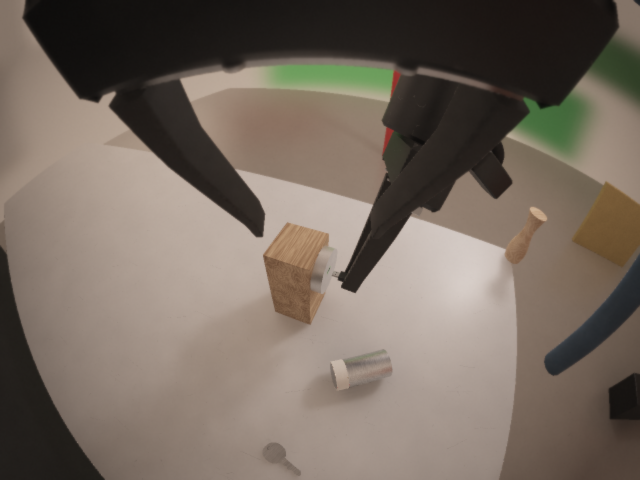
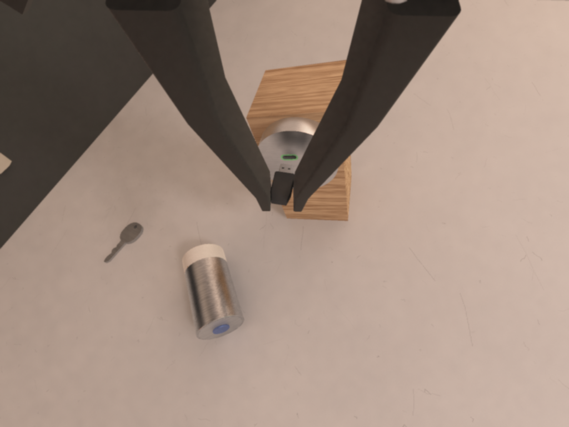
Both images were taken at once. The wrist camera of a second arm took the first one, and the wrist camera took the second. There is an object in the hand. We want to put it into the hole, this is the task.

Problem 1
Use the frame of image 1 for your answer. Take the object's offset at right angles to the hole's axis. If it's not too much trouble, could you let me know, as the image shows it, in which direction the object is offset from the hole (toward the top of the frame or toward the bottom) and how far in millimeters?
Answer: Toward the bottom of the frame, 2 mm
